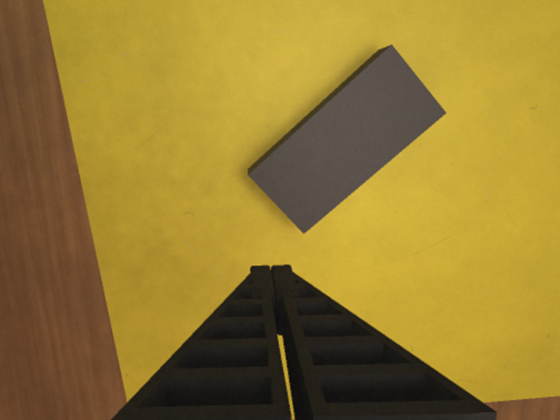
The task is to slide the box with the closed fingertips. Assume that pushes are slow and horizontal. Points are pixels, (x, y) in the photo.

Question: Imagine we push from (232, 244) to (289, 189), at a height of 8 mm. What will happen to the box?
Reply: It slides along with almost no turn.
